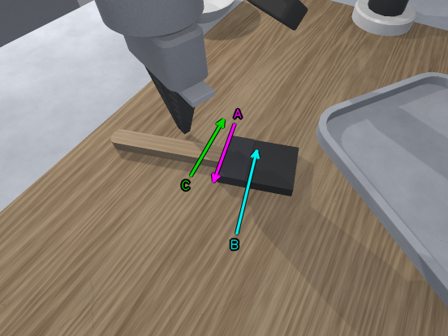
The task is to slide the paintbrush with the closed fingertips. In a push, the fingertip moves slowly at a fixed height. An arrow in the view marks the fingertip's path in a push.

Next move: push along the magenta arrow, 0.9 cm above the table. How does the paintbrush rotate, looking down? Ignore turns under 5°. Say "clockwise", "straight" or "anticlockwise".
clockwise
